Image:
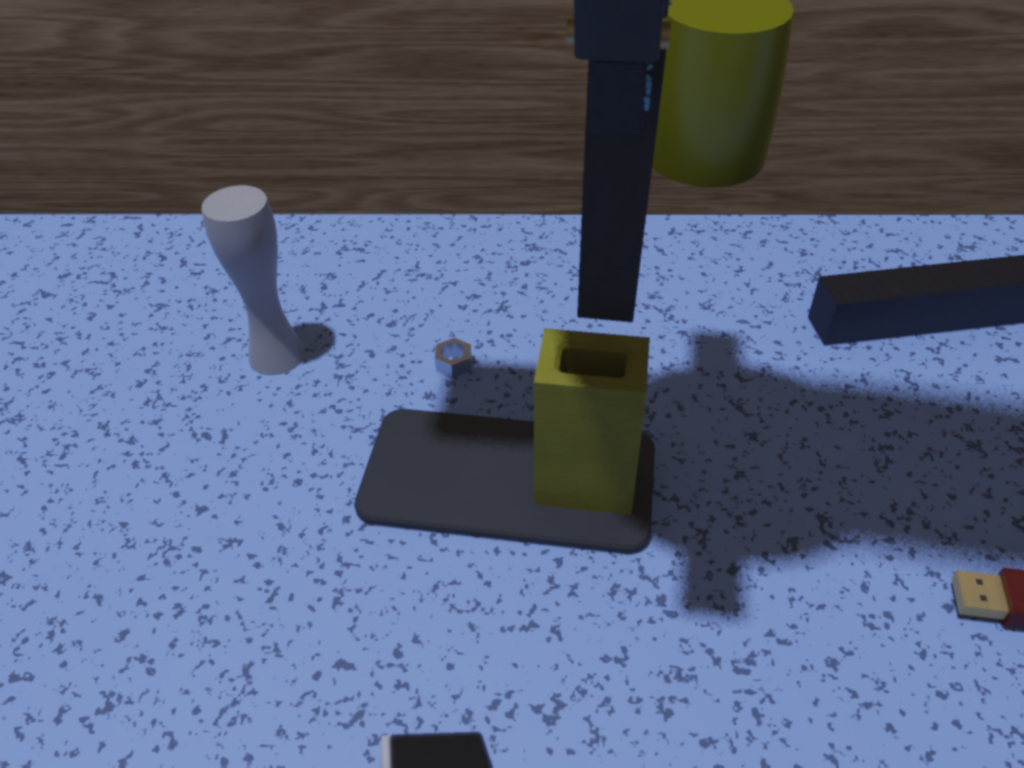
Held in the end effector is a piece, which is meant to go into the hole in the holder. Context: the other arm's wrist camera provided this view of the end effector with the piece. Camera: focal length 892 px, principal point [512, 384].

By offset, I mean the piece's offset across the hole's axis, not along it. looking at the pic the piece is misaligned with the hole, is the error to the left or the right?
to the right
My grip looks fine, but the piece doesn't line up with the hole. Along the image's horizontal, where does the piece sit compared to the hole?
To the right of it.
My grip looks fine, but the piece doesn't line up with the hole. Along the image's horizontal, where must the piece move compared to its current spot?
To the left of it.
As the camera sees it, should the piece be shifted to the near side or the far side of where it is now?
the near side
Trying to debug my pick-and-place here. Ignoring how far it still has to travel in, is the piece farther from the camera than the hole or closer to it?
Farther
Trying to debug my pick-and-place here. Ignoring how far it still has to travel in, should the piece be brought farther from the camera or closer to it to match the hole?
Closer
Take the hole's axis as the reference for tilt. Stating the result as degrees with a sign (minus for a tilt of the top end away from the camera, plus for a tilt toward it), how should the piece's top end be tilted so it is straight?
-8°
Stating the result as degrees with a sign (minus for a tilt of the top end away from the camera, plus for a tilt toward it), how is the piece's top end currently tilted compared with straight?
+8°
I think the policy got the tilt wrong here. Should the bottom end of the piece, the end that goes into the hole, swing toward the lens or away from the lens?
toward
